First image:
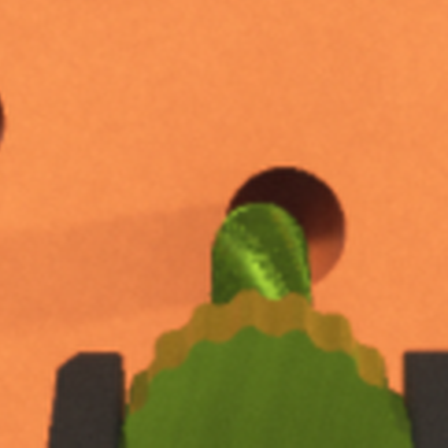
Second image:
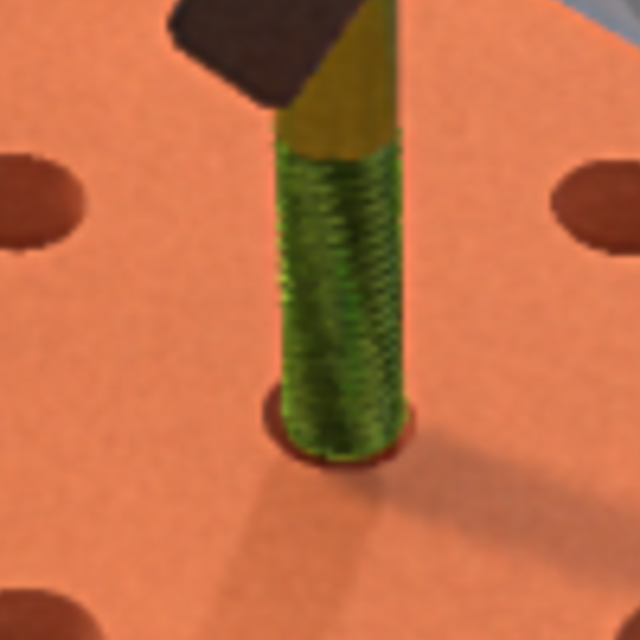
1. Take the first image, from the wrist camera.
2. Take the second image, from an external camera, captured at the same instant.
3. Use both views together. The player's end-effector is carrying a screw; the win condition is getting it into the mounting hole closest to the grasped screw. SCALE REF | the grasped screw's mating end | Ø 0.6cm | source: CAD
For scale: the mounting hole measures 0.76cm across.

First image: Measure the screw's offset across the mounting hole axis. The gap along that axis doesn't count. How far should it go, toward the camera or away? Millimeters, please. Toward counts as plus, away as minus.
+0.8 mm

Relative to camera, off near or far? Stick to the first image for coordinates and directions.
Far

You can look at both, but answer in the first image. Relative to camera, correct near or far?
Near

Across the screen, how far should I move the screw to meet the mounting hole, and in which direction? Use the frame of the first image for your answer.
1.6 mm to the right

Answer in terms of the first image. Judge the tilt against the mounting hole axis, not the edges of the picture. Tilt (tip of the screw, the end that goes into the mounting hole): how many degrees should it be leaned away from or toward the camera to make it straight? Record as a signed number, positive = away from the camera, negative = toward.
-6°

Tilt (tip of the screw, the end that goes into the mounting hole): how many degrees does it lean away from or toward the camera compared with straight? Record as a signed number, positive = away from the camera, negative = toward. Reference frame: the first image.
6°

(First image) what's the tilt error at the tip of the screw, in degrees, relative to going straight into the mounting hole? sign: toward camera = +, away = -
-6°
